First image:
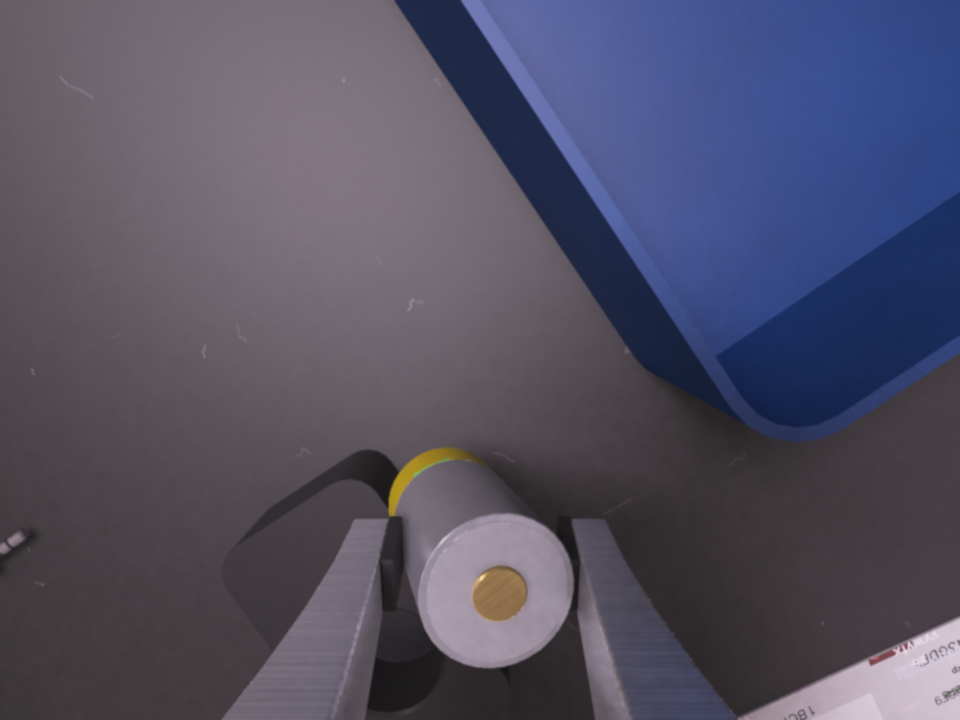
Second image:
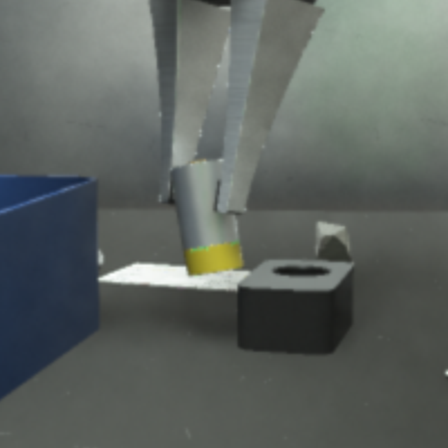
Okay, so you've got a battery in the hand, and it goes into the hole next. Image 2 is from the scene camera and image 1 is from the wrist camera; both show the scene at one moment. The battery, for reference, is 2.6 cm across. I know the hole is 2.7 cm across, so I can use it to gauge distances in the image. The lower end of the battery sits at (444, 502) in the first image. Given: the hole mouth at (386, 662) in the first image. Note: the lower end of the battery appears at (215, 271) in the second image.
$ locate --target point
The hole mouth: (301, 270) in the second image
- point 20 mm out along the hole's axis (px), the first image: (374, 713)
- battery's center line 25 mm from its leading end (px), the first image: (467, 539)
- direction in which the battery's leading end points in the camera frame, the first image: [-0.22, -0.09, 0.97]
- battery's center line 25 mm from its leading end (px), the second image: (206, 217)
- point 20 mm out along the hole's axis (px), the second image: (301, 228)
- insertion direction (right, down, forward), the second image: [0.02, 0.99, 0.13]
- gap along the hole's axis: 2.7 mm
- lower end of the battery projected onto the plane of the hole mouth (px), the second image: (215, 277)
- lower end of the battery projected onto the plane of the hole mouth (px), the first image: (445, 498)
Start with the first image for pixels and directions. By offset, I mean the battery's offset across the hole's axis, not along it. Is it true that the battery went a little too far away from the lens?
No
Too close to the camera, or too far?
Too close.
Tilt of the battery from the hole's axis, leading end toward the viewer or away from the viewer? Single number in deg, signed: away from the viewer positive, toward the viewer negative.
3.9
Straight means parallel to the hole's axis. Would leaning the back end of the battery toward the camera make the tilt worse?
Yes
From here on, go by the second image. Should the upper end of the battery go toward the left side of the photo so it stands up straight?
No
